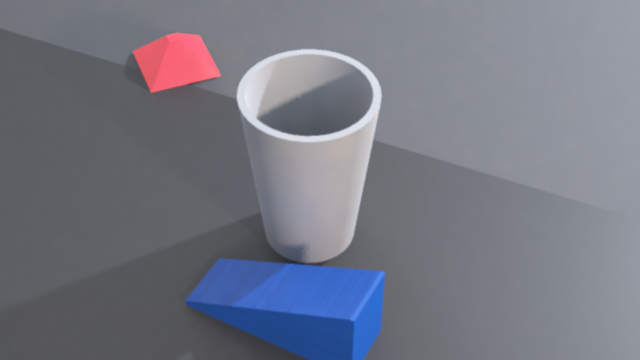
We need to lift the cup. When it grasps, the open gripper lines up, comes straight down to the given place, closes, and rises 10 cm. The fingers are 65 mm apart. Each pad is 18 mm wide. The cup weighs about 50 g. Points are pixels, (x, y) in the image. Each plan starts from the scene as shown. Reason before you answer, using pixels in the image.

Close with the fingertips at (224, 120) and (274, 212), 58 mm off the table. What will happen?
Way in: clear.
The fingers overlap it by 31 mm from their tips.
They meet a corner or a slope.
That's too steep for friction to hold.
Answer: It slips out as the fingers close.

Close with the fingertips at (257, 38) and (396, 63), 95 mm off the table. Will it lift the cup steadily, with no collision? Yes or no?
Way in: clear.
Between the pads: nothing. They close 7 mm short of it.
Answer: No
